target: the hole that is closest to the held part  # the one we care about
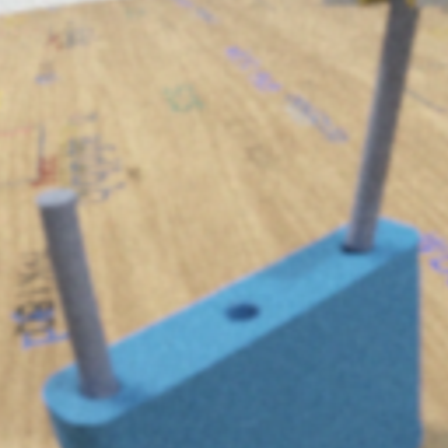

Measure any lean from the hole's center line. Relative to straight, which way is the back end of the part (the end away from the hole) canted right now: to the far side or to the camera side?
Camera side

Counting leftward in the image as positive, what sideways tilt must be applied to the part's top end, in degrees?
12°

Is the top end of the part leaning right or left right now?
Right

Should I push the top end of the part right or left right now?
Left
